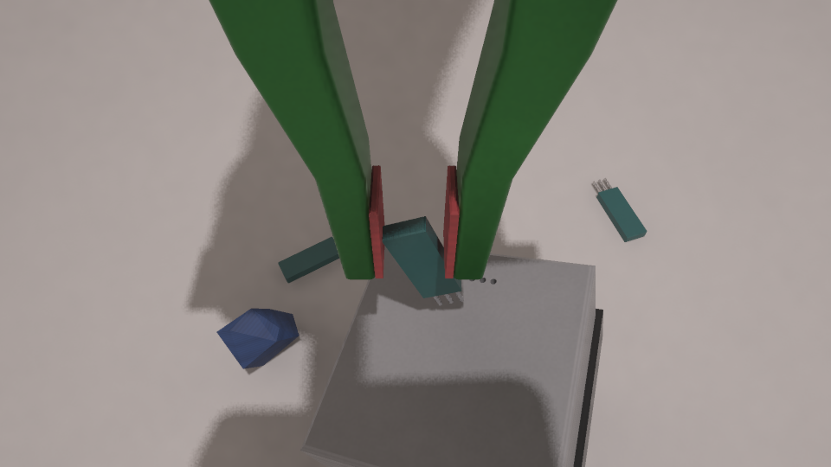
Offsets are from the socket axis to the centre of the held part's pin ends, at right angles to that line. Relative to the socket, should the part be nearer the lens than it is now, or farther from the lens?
Farther
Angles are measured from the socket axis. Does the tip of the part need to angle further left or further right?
Further left
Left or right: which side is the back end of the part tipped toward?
Left
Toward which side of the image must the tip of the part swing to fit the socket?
Left
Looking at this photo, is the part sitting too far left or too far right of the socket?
It's sitting too far left.
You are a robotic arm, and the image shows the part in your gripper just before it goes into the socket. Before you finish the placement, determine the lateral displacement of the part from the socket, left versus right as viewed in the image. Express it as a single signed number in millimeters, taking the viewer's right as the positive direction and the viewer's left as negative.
-8.5 mm
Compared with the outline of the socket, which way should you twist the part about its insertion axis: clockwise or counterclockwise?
Twist it clockwise.
